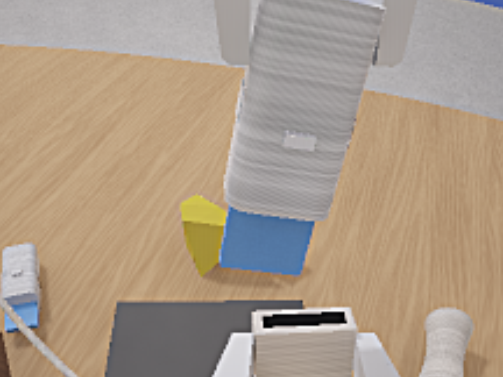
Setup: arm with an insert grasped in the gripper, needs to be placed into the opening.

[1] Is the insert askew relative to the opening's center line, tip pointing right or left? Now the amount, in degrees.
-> left, 10°
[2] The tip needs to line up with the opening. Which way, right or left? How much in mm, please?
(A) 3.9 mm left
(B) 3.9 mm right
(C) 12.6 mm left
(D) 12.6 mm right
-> D
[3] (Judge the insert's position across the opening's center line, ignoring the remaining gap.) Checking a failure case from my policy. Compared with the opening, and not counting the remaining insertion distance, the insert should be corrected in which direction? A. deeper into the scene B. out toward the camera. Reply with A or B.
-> A
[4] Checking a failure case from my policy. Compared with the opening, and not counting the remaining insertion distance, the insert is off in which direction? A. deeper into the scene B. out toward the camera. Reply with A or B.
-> B
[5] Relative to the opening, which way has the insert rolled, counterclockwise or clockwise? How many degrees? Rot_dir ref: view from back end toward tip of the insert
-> 0°
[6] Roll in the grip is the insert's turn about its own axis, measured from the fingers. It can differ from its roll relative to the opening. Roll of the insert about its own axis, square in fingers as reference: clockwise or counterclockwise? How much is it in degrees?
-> 0°
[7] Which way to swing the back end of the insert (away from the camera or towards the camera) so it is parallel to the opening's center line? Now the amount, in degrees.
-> towards, 1°
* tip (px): (259, 268)
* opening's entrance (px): (304, 319)
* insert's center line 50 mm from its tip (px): (302, 80)
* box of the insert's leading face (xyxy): [220, 260, 298, 275]
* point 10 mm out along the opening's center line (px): (306, 290)
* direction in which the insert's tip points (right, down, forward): [-0.21, 0.81, 0.54]
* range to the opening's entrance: 16.6 cm
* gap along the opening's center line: 20.0 mm
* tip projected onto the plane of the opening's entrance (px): (259, 328)
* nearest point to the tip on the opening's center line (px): (308, 259)
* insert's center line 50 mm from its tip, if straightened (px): (261, 76)
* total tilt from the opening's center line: 10°
